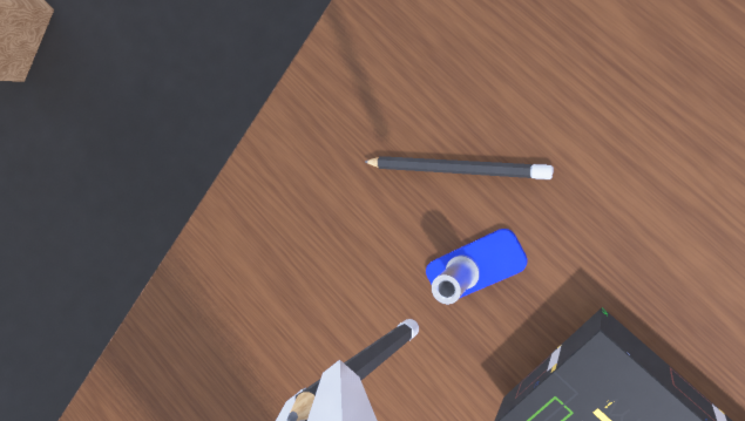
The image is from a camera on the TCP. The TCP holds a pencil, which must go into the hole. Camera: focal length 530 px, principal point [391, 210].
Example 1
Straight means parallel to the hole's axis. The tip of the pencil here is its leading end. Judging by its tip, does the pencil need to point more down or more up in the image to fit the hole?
up
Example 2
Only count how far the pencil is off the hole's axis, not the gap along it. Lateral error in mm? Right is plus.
3.2 mm
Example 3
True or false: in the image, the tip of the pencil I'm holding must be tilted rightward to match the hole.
True
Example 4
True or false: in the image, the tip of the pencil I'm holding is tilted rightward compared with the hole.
False
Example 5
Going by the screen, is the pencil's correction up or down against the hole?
The correction is down on the screen.
